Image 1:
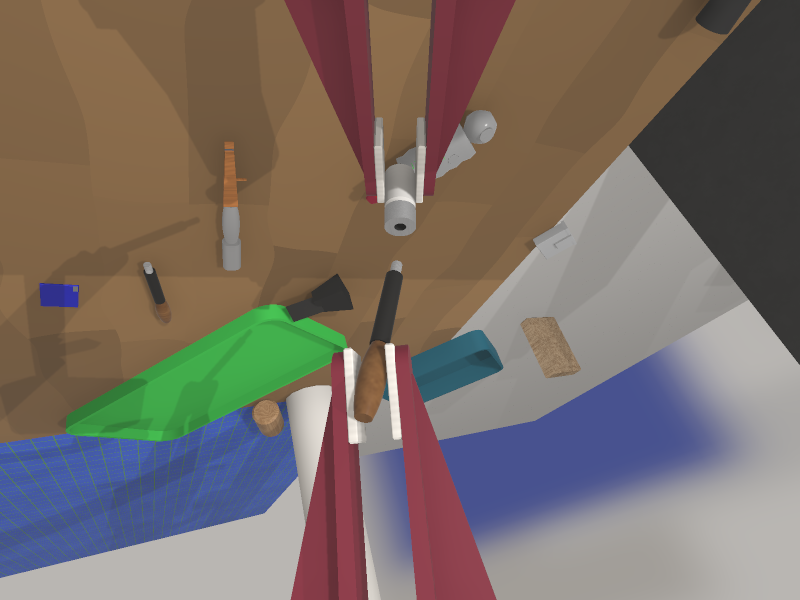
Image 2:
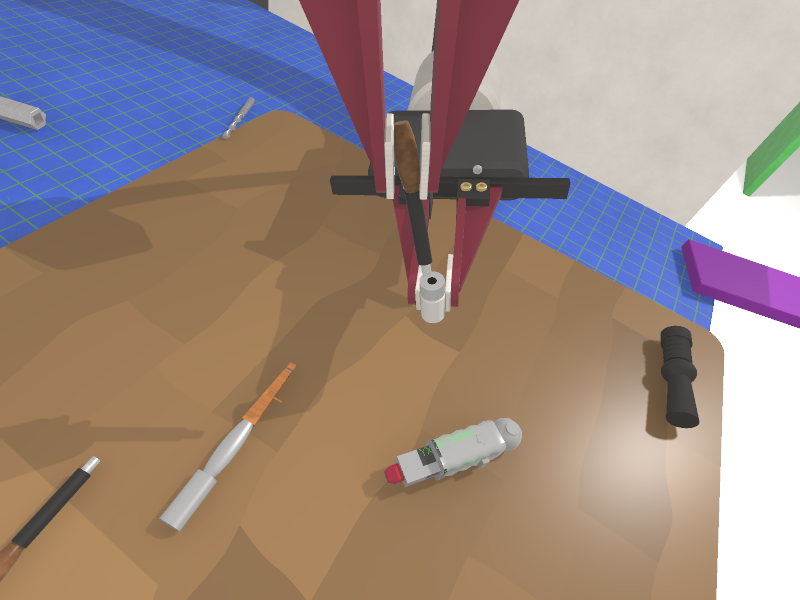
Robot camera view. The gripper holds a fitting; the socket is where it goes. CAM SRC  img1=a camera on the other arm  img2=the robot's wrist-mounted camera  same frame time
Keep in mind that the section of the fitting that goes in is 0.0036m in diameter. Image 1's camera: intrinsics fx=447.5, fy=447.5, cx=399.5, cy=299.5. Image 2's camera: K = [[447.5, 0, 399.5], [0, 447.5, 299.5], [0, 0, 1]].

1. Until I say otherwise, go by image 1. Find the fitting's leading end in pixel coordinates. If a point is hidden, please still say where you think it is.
(397, 264)
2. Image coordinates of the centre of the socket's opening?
(400, 227)
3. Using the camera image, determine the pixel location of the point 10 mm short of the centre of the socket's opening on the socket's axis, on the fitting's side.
(400, 252)
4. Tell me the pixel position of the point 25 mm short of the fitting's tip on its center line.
(384, 321)
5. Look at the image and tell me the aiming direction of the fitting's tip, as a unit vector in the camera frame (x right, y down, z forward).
[0.14, -0.72, 0.68]
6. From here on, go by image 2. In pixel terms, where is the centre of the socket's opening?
(432, 280)
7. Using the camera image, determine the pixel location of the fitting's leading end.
(427, 274)
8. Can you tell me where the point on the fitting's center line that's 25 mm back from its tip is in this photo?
(416, 214)
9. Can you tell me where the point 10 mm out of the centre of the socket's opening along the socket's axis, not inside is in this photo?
(431, 264)
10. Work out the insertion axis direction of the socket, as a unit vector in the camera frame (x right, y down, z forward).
[0.07, 0.63, 0.78]
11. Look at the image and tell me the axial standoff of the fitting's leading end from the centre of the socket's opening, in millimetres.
10.5
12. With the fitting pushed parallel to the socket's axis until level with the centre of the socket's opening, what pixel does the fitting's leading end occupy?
(427, 292)
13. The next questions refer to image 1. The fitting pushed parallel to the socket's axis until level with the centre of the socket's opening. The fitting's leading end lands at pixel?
(397, 238)
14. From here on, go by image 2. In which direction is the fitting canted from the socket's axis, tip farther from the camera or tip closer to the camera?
Closer
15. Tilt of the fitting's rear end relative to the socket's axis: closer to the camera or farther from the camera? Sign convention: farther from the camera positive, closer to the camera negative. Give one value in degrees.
17
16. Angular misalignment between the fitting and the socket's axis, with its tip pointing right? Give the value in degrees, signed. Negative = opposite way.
7
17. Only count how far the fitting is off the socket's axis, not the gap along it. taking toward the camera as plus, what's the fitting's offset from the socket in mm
+6.1 mm
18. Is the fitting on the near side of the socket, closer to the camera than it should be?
Yes
